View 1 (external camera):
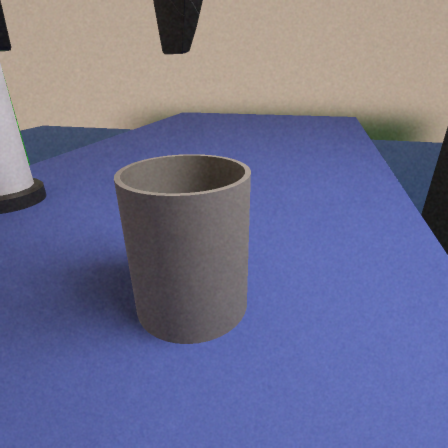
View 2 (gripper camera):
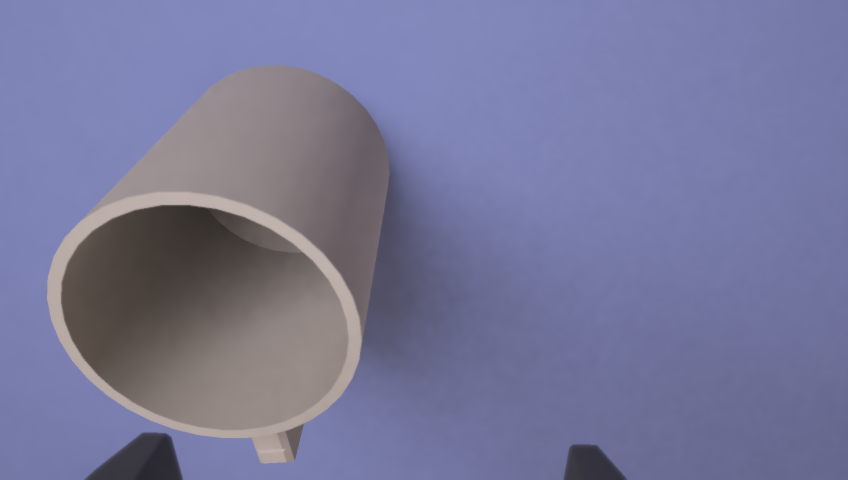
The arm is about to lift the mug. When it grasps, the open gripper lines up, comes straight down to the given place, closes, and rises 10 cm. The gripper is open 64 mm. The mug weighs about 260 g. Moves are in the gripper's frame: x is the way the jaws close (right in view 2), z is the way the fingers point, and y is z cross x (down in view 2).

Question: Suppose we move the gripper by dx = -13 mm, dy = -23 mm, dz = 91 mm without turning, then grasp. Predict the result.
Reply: A finger hits the mug on the way in.

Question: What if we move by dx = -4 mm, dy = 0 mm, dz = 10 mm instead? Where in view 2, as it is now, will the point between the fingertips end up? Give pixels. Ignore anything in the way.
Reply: [353, 422]
